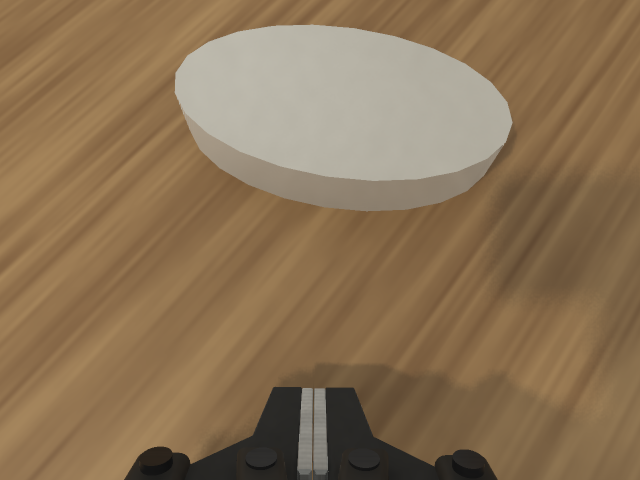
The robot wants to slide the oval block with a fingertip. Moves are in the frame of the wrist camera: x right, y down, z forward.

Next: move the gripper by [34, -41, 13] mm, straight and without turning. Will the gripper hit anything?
No

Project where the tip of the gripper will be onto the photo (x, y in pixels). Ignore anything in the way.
[463, 235]

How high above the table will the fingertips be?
16 mm
